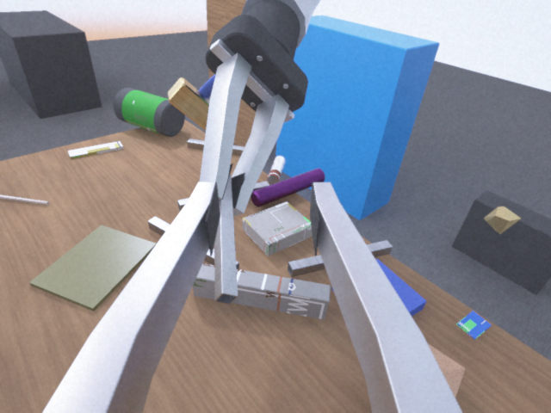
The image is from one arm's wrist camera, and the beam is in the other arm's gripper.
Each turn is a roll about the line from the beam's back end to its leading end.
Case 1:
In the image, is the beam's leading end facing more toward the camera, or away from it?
Toward
